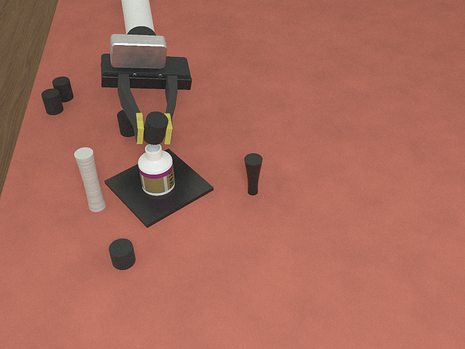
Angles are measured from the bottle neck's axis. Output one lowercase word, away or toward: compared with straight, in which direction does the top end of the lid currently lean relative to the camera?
toward

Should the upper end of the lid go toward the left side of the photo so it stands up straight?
Yes

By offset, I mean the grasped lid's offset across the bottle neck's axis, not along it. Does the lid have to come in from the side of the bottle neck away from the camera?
Yes
